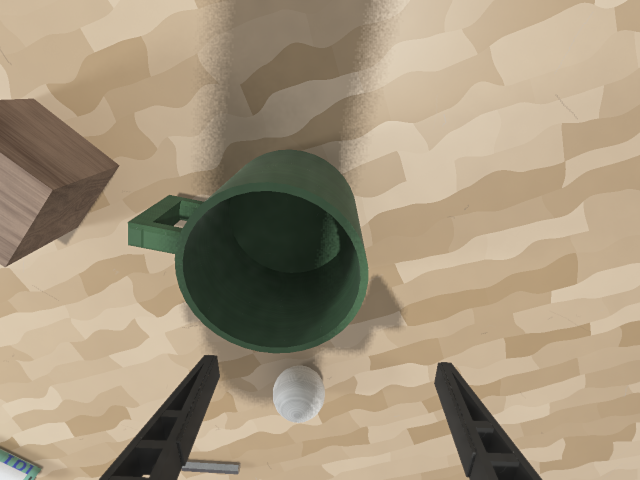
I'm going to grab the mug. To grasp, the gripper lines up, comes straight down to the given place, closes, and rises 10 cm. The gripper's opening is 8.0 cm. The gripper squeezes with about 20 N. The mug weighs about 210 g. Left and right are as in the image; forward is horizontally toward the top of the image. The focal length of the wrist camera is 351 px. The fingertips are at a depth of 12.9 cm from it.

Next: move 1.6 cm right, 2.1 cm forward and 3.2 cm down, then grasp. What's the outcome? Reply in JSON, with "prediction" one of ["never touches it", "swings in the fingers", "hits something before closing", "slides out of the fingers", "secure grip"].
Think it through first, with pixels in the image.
Open fingertips: [272, 274] and [461, 278]
Their height above the table: 8.1 cm
Way in: clear.
Between the pads: nothing. They close 0.3 cm short of it.
Answer: {"prediction": "never touches it"}
